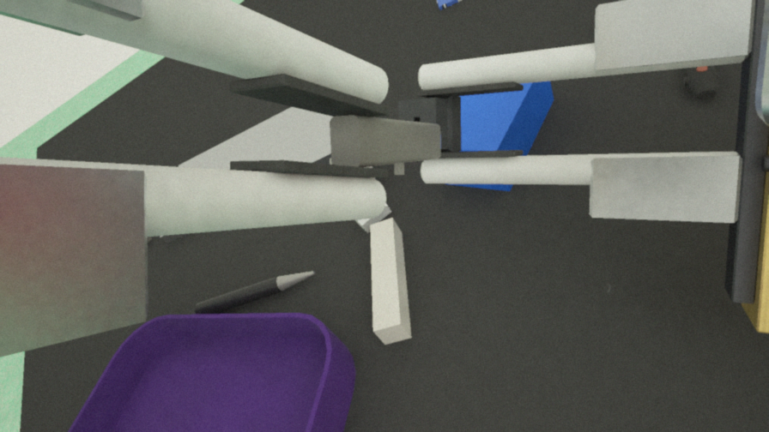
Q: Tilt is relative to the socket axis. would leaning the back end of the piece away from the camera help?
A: yes
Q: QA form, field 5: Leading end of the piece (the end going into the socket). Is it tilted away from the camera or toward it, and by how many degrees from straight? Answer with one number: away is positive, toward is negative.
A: 6.0°
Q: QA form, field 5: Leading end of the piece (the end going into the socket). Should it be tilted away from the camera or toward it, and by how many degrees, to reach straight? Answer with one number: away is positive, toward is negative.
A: -6.0°
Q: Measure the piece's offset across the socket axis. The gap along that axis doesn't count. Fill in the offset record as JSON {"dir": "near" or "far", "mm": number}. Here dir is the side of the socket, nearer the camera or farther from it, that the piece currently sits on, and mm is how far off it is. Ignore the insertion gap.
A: {"dir": "near", "mm": 9.9}
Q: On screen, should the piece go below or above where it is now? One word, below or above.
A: above
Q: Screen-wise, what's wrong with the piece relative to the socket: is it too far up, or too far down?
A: It's too far down on the screen.
